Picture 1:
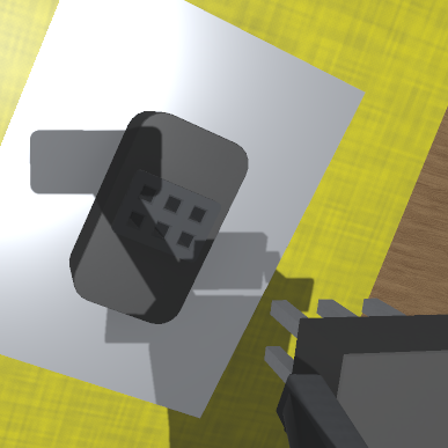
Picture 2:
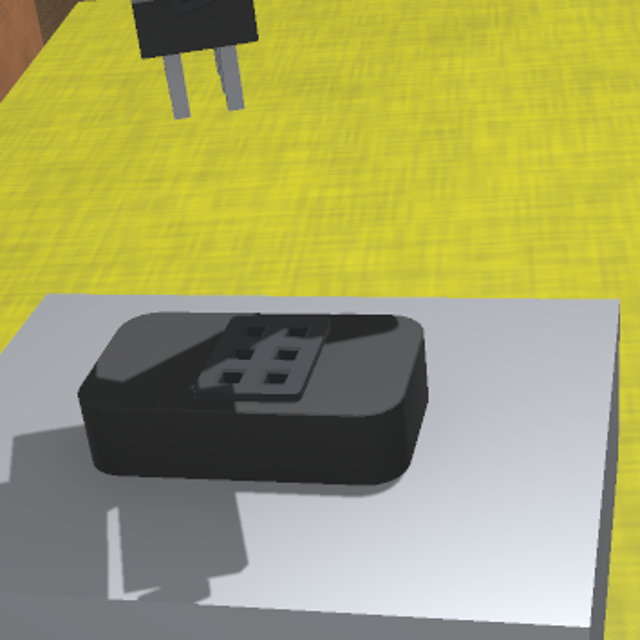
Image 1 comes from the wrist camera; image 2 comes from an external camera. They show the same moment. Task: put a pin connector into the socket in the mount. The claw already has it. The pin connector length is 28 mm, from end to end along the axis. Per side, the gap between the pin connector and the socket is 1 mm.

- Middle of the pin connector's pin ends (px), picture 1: (320, 328)
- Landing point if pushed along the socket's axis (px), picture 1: (197, 230)
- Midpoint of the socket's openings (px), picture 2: (264, 352)
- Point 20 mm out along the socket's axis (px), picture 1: (184, 232)

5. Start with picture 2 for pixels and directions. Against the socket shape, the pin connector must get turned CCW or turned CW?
CW

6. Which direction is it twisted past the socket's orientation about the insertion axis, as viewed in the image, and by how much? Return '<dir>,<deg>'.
counterclockwise,21
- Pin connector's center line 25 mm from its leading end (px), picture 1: (413, 402)
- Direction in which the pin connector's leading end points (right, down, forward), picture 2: [0.10, 0.83, 0.55]
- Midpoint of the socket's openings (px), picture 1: (167, 217)
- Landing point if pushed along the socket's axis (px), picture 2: (248, 382)
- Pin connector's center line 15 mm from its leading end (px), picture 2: (193, 28)

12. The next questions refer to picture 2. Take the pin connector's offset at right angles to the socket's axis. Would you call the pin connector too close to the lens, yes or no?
Yes
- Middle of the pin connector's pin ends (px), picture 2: (204, 93)

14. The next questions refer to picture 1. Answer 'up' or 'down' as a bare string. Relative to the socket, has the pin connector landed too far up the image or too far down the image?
down

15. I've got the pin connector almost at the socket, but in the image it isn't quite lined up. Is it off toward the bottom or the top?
bottom
